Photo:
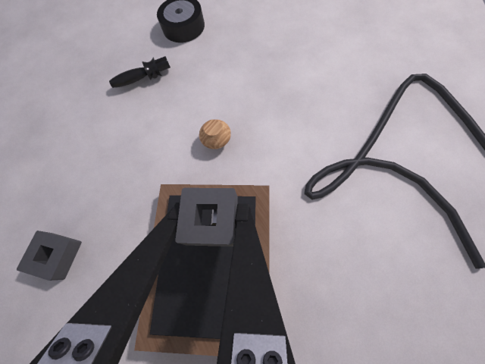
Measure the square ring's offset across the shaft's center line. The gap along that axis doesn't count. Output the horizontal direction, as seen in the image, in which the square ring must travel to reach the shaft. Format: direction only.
right
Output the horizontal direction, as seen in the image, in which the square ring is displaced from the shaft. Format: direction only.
left
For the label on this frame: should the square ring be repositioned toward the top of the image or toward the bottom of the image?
Top
